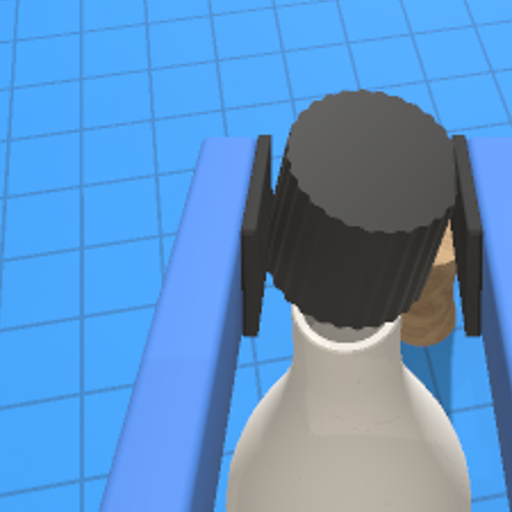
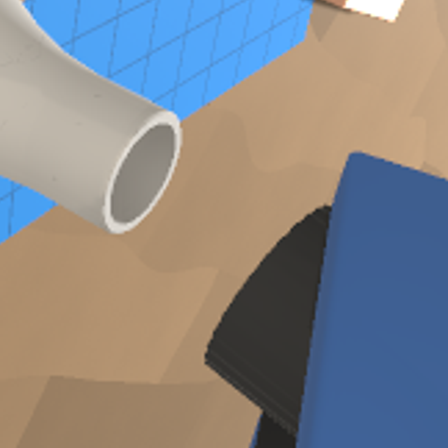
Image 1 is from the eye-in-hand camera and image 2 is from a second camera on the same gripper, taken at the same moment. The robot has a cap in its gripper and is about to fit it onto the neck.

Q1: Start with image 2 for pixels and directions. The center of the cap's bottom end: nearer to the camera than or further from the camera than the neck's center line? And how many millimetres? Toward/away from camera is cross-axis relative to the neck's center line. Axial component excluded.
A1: Nearer, 6.5 mm
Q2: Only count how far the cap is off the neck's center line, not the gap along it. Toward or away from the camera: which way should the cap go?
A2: Away from the camera
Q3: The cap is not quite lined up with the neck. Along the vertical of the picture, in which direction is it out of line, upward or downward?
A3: Downward
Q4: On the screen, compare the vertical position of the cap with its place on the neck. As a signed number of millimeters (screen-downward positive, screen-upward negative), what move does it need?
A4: -3.8 mm
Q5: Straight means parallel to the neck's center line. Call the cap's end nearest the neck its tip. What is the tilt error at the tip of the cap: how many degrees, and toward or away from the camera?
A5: 6° toward the camera
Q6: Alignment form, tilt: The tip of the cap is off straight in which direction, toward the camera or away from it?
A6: The tip is off straight by 6° toward the camera.
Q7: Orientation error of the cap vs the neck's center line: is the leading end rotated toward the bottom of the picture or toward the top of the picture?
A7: Up
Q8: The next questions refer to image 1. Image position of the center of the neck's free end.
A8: (346, 301)
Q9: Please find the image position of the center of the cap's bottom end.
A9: (346, 253)
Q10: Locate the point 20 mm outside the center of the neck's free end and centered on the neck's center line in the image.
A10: (345, 197)
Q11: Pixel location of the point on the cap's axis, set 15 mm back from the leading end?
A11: (373, 164)
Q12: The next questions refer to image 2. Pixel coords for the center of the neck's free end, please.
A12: (143, 174)
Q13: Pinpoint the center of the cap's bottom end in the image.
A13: (269, 285)
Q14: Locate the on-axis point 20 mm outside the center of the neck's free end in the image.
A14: (306, 261)
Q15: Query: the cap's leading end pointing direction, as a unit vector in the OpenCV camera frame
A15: [-0.80, -0.59, 0.14]
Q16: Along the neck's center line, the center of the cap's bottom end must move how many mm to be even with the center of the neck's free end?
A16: 19.8 mm
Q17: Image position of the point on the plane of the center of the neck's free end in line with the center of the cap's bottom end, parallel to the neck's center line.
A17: (102, 194)
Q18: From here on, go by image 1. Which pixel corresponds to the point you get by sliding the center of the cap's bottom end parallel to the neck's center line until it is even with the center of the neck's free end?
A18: (347, 356)
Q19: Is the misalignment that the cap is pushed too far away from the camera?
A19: No
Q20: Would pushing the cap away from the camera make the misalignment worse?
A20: No
